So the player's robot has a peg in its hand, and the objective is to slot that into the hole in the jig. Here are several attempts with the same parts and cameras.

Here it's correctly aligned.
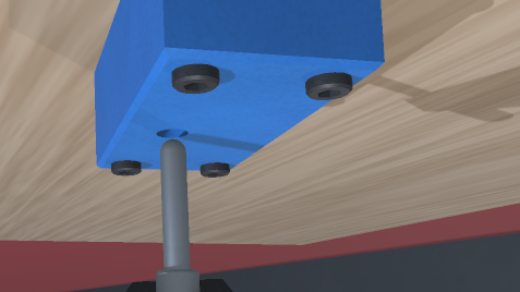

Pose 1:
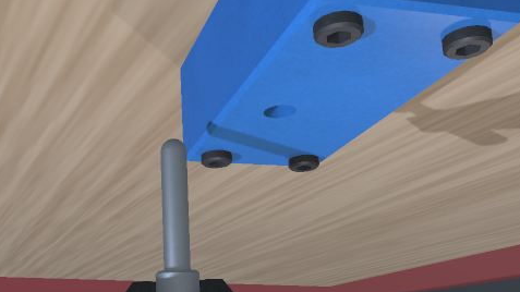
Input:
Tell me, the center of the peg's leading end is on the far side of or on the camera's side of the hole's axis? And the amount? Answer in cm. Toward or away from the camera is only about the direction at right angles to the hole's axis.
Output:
Far side, 0.02 cm
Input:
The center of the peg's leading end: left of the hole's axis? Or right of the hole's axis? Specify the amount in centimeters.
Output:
Left, 1.88 cm
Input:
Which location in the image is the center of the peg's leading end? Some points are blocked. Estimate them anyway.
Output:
[173, 139]
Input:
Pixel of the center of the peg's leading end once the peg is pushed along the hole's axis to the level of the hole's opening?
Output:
[172, 119]

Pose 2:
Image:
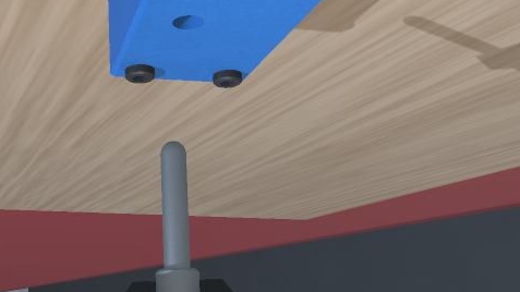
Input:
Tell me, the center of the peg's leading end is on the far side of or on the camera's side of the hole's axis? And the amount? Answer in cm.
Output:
Far side, 0.20 cm
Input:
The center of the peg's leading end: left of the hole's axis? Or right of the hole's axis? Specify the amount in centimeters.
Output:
Left, 0.35 cm
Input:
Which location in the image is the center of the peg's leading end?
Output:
[172, 141]
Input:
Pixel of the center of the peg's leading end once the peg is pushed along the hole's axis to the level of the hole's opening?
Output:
[168, 28]

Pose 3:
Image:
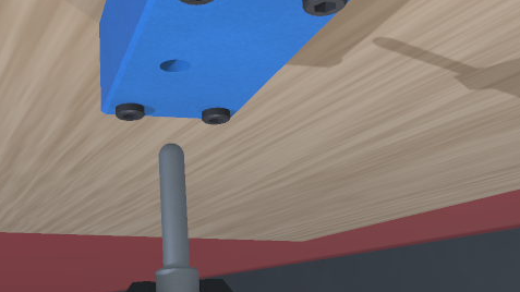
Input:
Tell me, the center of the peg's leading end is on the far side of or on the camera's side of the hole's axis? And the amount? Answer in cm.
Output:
0.00 cm
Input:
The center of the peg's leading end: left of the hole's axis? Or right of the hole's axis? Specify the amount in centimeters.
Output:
Left, 0.13 cm
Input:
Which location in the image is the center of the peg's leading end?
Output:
[170, 144]
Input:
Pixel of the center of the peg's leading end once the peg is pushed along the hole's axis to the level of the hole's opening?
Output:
[168, 66]

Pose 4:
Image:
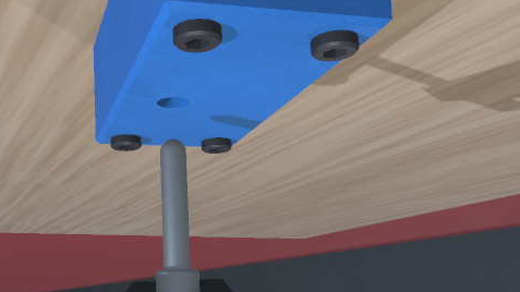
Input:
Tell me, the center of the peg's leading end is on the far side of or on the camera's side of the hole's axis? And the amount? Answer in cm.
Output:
Far side, 0.31 cm
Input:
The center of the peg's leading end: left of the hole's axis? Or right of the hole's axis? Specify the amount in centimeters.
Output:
Left, 0.03 cm
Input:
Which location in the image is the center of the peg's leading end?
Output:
[172, 139]
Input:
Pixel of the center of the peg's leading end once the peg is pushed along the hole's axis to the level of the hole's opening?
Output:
[171, 108]

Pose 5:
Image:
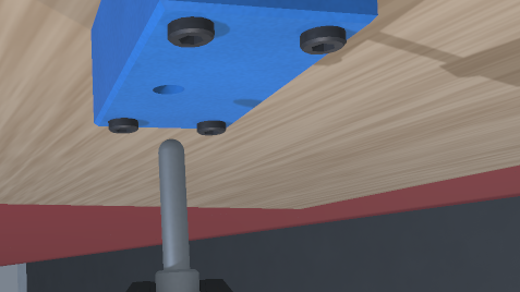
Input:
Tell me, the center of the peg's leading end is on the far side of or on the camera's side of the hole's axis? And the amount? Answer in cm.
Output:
Camera's side, 0.11 cm
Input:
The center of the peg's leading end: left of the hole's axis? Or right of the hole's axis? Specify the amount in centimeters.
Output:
Right, 0.01 cm
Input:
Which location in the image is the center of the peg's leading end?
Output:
[170, 139]
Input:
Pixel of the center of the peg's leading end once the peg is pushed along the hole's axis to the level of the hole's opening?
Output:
[168, 87]

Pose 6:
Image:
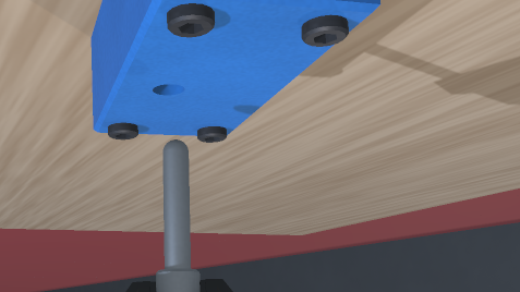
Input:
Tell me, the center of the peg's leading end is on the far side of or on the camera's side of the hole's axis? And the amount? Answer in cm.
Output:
Far side, 0.15 cm
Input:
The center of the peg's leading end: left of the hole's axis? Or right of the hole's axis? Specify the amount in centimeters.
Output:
Right, 0.09 cm
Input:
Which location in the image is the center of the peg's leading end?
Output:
[175, 140]
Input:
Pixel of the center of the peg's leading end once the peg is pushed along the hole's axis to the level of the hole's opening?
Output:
[173, 92]

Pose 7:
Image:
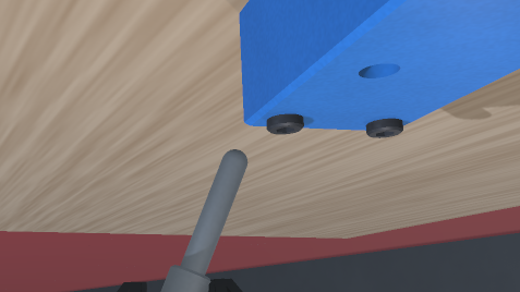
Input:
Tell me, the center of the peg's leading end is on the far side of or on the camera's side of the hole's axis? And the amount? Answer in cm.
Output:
Far side, 1.98 cm
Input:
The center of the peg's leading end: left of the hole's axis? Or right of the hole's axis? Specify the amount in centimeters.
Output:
Left, 2.22 cm
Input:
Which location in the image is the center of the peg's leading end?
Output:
[239, 150]
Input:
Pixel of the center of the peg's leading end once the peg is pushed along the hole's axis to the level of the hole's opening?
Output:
[238, 124]
